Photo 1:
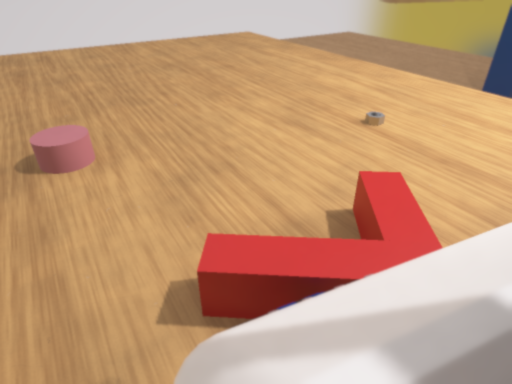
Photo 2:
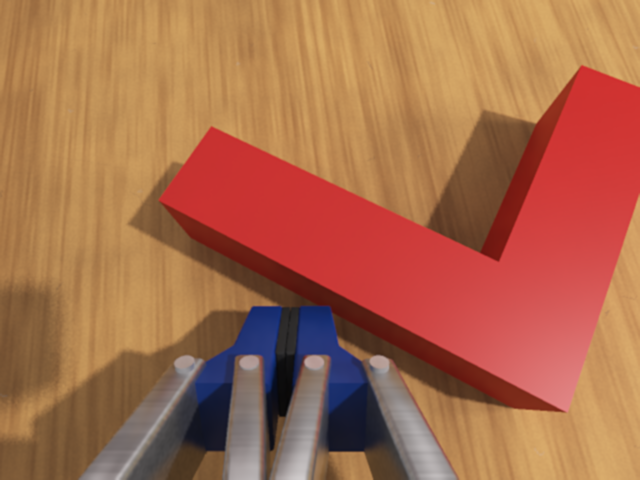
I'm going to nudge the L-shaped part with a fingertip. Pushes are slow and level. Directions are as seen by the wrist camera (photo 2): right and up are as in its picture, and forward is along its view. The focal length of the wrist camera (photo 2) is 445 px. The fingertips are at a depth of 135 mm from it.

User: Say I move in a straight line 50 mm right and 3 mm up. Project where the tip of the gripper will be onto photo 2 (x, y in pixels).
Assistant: [456, 326]

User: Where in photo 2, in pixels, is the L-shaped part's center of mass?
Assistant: [441, 241]

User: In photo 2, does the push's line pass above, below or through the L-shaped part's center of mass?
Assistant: Below it

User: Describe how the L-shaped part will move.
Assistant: It slides, and turns counterclockwise by about 10° (seen from above).

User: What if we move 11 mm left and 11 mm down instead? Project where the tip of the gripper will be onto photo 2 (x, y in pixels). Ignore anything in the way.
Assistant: [257, 373]

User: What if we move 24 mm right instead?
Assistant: [370, 336]
